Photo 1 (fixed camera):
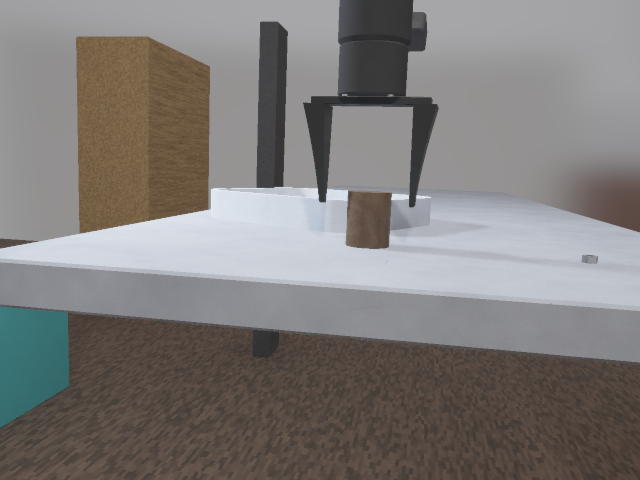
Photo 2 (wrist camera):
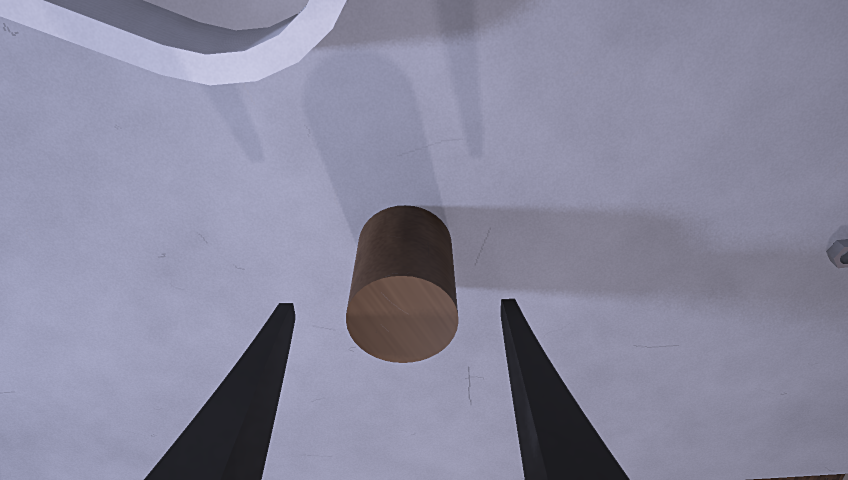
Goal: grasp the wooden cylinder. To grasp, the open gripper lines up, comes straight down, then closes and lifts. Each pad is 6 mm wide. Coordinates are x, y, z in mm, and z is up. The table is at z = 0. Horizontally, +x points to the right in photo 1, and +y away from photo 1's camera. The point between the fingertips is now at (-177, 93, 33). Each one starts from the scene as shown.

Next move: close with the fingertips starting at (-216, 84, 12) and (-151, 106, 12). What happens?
It's held firmly, and lifts cleanly.

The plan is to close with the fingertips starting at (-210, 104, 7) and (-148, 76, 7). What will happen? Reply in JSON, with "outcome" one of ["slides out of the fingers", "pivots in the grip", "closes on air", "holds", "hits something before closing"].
{"outcome": "holds"}

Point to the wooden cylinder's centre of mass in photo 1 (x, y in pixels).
(368, 218)

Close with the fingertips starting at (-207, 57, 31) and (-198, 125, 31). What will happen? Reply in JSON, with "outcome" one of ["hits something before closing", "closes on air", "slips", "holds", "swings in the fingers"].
{"outcome": "closes on air"}

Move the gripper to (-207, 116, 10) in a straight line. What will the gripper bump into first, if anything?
The wooden cylinder

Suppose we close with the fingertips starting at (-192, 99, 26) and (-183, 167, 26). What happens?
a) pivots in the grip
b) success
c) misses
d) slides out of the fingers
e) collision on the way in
e

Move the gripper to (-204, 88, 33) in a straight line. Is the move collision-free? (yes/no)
no

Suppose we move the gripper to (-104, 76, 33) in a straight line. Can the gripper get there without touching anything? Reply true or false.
false

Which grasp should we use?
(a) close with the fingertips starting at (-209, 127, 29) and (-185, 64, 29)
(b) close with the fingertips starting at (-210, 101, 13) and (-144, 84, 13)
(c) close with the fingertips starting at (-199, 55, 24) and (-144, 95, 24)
(b)

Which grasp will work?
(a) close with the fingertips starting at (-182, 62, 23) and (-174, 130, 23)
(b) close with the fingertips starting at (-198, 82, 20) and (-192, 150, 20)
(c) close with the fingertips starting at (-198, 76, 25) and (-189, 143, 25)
(a)
